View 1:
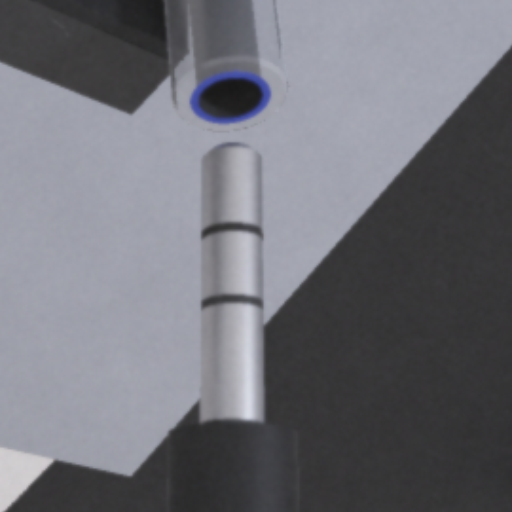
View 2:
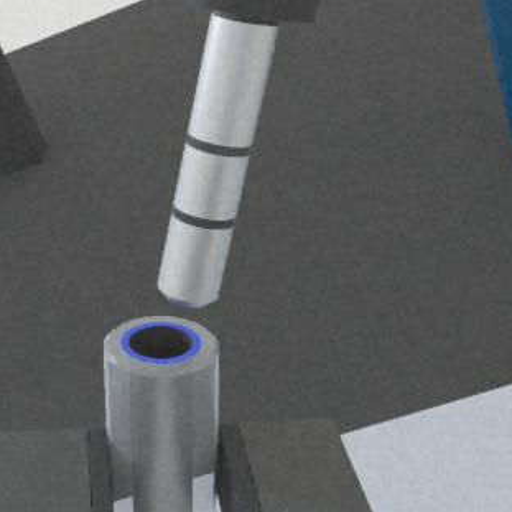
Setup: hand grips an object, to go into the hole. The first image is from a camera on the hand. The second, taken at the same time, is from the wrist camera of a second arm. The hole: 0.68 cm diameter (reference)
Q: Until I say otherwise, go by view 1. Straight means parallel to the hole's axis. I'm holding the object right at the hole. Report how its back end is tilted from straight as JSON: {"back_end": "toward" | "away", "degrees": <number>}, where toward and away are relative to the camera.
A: {"back_end": "away", "degrees": 10}
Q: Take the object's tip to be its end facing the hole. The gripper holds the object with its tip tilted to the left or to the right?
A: The tip is tilted to the right.
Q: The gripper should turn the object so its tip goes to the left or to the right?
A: So the tip goes to the left.
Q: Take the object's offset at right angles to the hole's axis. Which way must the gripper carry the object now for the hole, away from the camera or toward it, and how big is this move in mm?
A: Toward the camera, 3 mm.
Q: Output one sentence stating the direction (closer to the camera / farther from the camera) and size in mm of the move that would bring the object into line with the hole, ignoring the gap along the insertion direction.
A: Move it 3 mm closer to the camera.
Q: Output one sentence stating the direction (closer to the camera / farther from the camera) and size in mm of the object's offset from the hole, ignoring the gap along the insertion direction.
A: The object is 3 mm farther from the camera.
